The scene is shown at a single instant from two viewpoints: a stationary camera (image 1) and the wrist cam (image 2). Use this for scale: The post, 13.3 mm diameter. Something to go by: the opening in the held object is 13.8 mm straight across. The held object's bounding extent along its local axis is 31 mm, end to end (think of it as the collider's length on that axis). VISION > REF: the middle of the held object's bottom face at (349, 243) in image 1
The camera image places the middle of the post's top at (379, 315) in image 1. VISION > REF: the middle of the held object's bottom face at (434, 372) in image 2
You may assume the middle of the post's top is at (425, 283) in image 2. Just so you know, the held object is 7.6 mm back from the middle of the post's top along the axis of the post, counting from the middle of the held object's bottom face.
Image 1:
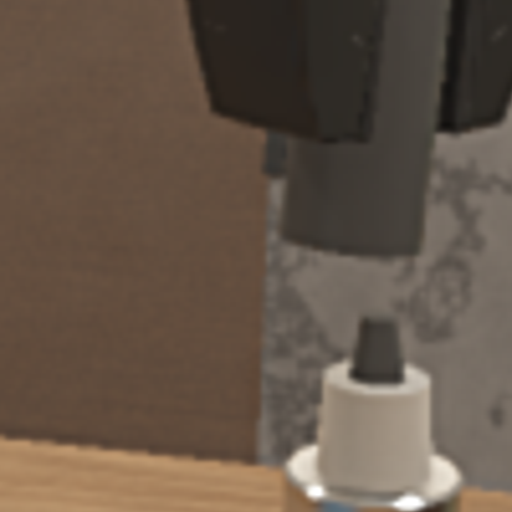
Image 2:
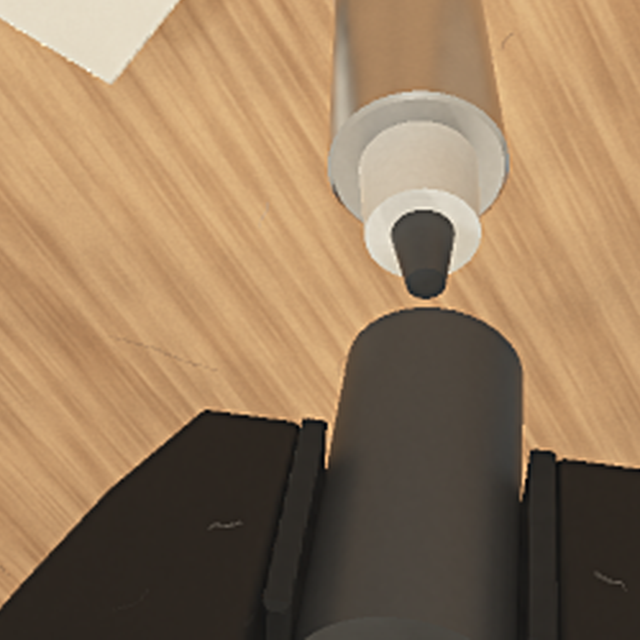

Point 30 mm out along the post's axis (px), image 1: (389, 56)
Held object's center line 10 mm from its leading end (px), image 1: (359, 156)
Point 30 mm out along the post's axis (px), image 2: (443, 556)
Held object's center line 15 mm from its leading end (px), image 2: (420, 506)
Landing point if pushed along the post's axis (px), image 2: (430, 314)
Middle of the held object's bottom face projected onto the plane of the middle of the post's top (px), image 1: (346, 308)

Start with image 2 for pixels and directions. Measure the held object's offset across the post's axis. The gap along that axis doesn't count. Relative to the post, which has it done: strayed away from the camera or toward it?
away

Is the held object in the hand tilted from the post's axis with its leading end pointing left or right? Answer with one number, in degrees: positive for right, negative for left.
7

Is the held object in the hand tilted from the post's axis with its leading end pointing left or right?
Right
